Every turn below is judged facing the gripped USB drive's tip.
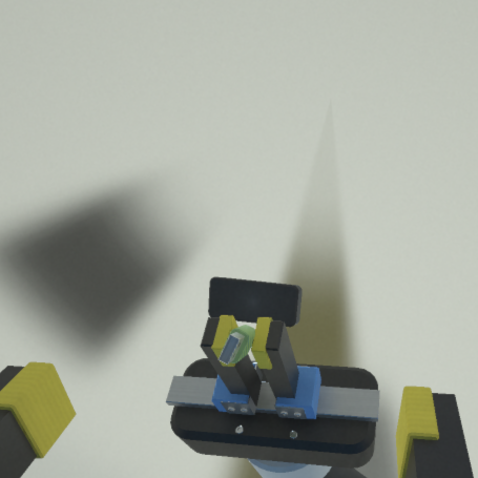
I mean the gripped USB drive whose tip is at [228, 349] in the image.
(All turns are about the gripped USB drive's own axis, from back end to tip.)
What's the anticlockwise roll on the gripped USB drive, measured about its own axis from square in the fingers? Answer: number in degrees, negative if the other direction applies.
-25

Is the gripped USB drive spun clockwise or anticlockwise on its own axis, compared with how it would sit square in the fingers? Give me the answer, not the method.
Clockwise
